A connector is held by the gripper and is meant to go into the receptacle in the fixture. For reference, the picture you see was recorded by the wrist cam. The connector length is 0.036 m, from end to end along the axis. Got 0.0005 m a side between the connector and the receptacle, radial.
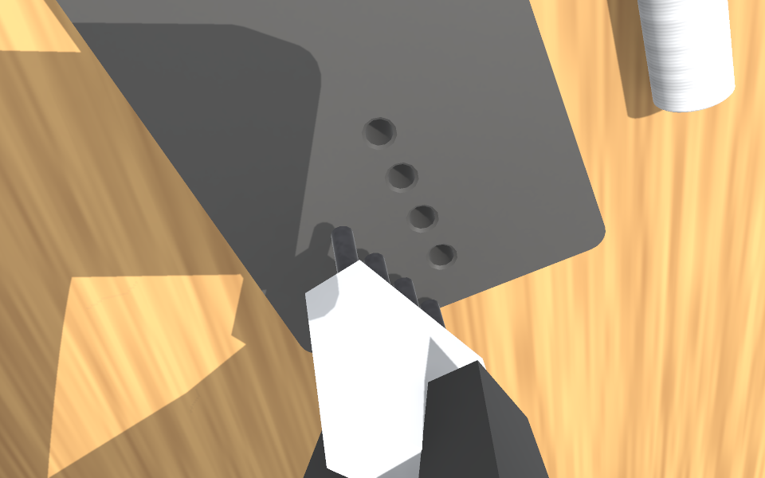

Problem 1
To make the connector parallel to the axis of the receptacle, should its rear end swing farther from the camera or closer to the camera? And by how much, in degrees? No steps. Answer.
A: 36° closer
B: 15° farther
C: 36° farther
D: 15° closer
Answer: D

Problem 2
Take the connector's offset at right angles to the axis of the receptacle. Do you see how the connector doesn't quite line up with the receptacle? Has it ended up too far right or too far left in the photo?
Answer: It's ended up too far left.

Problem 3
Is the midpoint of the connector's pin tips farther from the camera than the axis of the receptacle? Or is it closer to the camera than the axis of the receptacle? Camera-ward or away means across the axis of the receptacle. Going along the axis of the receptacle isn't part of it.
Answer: Farther

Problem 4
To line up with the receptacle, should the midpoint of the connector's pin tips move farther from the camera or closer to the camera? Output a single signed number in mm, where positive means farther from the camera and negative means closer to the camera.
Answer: -10

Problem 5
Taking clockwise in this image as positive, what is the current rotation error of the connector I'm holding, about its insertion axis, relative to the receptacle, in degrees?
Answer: -12°

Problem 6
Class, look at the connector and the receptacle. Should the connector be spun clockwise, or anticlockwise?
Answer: clockwise

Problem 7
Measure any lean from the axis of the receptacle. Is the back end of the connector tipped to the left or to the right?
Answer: right

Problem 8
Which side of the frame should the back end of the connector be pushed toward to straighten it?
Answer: Left
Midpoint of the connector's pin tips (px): (388, 272)
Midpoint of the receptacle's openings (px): (412, 198)
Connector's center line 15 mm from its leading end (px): (407, 351)
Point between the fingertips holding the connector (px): (422, 417)
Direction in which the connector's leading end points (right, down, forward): [-0.17, -0.72, 0.67]
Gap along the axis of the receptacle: 5 mm
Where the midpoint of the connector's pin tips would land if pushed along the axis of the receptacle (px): (387, 254)
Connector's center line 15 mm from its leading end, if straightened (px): (394, 335)
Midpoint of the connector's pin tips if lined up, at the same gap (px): (415, 215)
